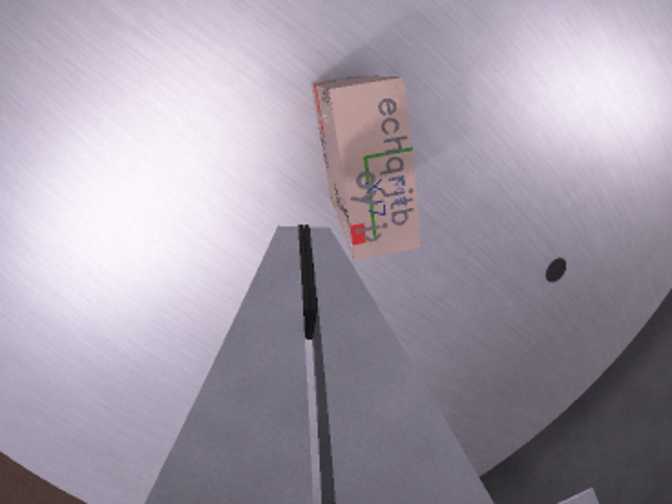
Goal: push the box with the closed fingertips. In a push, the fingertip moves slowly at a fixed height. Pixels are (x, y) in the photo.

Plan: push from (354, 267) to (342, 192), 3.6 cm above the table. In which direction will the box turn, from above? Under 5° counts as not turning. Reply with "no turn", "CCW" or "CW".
CW
